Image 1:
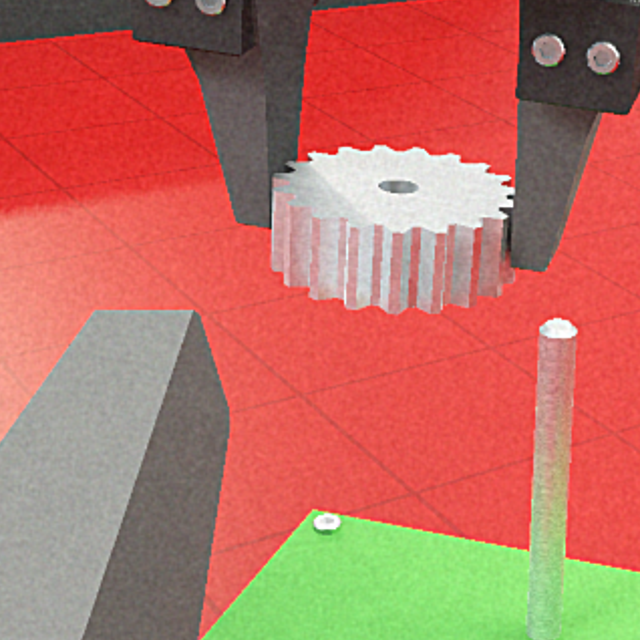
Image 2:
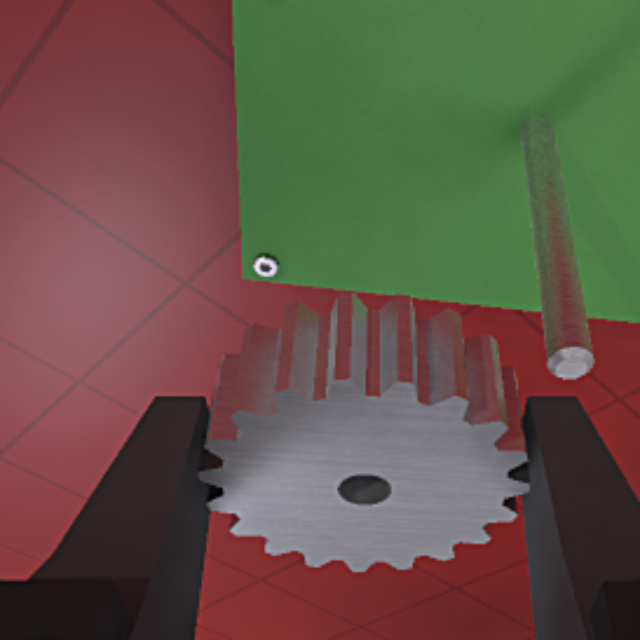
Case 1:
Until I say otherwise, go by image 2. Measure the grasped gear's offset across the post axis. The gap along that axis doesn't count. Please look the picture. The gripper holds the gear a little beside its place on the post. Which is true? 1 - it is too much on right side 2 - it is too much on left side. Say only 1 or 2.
2
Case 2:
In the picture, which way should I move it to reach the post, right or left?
right
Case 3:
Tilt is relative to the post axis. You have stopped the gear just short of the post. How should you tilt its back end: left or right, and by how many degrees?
Left, 2.8°
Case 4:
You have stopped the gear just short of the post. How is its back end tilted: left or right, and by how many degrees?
Right, 2.8°
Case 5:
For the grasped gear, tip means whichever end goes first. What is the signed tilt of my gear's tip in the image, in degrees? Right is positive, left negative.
-2.8°
